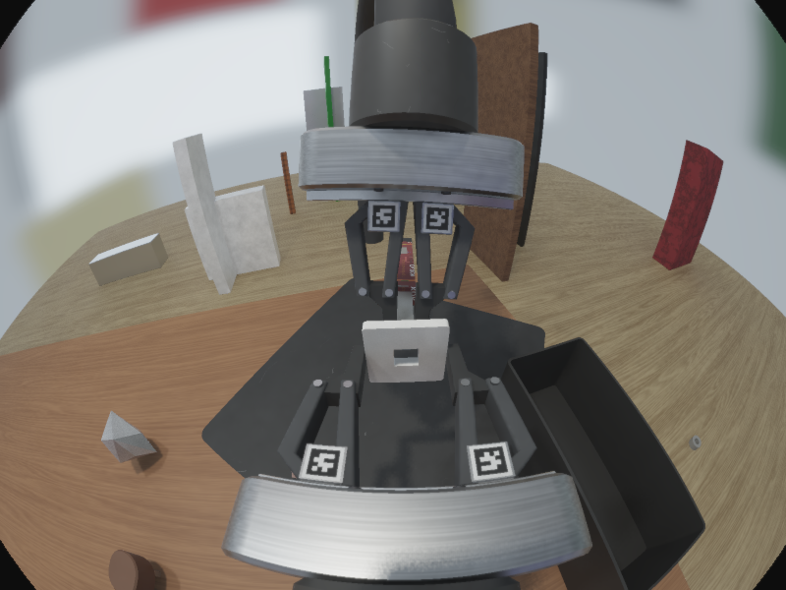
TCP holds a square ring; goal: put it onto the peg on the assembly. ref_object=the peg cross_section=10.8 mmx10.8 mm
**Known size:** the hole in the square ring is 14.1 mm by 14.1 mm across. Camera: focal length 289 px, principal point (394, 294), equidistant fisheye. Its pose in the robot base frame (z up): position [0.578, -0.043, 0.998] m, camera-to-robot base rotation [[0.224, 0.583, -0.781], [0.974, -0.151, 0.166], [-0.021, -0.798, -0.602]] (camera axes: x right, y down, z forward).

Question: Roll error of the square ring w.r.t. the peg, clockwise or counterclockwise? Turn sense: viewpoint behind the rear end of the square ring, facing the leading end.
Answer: Counterclockwise
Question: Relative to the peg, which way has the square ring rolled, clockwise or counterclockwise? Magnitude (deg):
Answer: Counterclockwise, 4°
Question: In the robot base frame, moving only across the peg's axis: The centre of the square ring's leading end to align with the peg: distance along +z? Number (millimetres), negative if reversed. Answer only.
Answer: 0
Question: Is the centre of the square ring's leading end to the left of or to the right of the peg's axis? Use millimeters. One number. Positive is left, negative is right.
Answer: -1
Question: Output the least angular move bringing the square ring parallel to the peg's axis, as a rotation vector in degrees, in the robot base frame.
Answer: [-1, -5, -1]
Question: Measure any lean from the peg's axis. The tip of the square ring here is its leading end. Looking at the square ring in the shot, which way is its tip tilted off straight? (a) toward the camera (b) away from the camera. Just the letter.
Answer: a
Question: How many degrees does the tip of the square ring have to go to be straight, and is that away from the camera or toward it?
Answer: 5°, away from the camera
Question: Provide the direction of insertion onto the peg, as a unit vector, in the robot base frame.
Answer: [-0.96, 0.24, -0.11]
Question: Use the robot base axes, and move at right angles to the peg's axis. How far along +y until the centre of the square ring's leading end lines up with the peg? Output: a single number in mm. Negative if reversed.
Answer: -1
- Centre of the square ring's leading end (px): (405, 349)
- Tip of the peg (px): (404, 345)
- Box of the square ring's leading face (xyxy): [362, 318, 448, 374]
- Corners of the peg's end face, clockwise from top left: (399, 340), (411, 341), (410, 349), (398, 349)
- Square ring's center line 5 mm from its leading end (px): (406, 355)
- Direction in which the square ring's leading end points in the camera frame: [0.00, -0.58, 0.82]
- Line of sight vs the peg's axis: 41°
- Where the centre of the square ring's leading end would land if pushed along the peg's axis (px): (405, 344)
